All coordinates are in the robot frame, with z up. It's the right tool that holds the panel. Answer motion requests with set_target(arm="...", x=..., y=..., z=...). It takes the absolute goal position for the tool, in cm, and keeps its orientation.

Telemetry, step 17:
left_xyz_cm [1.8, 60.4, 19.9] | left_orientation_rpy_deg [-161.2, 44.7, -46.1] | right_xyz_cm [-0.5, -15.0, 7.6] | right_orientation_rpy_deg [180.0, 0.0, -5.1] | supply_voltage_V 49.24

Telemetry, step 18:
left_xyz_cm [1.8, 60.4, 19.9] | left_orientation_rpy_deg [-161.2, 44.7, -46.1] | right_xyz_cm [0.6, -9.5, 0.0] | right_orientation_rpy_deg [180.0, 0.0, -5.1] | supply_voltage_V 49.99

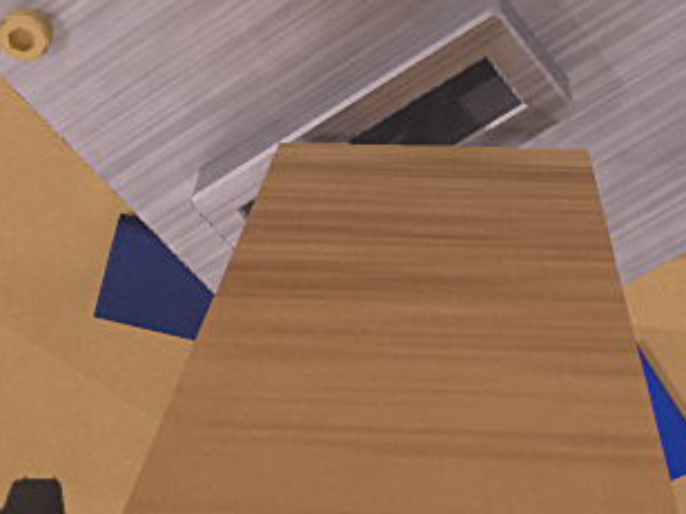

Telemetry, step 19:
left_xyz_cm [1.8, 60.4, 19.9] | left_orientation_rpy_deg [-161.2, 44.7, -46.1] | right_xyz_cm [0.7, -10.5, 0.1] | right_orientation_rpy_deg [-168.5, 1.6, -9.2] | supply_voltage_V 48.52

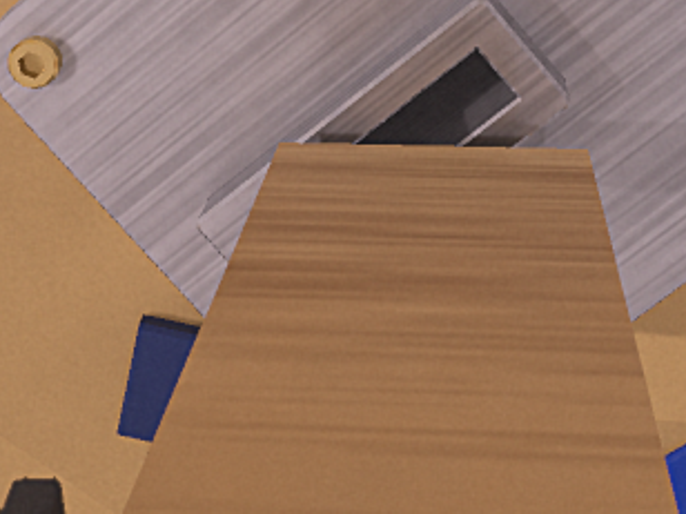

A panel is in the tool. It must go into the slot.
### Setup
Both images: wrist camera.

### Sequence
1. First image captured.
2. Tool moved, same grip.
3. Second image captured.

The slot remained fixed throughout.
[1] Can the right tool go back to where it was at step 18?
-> set_target(arm="right", x=0.6, y=-9.5, z=0.0)

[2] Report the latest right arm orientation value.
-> [-168.5, 1.6, -9.2]
